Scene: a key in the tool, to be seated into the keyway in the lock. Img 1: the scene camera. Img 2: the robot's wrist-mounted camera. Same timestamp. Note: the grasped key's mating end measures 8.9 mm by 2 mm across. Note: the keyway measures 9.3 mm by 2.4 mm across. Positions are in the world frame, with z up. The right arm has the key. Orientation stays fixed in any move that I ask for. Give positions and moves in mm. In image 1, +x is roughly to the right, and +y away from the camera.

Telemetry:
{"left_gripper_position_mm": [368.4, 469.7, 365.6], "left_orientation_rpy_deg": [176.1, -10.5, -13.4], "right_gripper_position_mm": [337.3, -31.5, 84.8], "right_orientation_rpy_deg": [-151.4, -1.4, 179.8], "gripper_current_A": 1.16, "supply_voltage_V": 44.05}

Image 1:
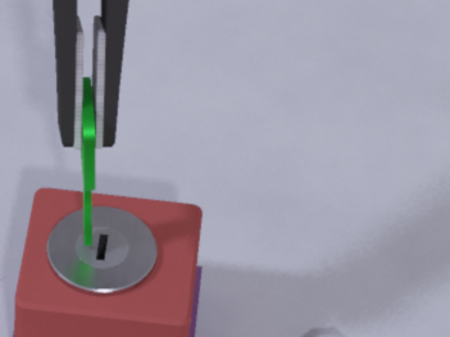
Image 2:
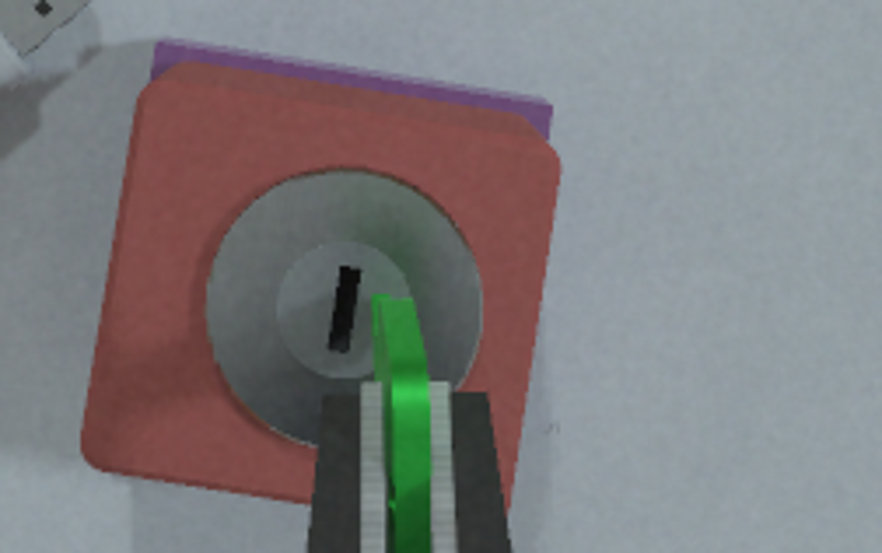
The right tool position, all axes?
[337.3, -31.5, 84.8]
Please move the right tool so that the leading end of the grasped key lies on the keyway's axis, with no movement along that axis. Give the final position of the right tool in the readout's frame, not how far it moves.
[341.2, -32.2, 84.8]
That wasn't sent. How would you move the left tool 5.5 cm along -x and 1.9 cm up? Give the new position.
[313.4, 469.7, 384.6]
